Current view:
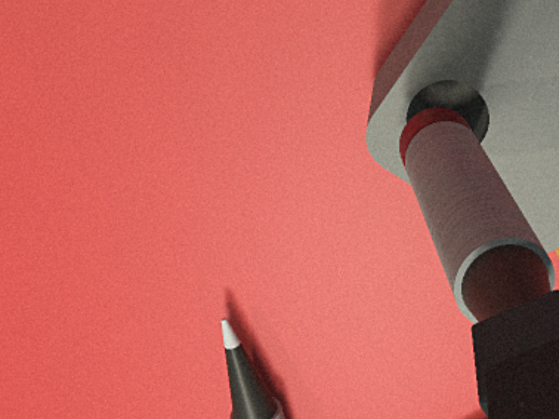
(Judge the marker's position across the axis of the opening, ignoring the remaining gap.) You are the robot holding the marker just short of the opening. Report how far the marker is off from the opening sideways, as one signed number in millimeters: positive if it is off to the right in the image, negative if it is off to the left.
-3.1 mm

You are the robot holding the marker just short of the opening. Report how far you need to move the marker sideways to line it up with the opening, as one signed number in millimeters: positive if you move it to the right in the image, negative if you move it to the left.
+3.1 mm

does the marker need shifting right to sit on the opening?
yes

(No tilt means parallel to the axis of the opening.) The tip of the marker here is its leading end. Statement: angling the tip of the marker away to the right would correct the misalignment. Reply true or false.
true

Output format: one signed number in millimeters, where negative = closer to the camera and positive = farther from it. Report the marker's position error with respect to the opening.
1.0

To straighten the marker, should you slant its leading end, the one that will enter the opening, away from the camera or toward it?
toward
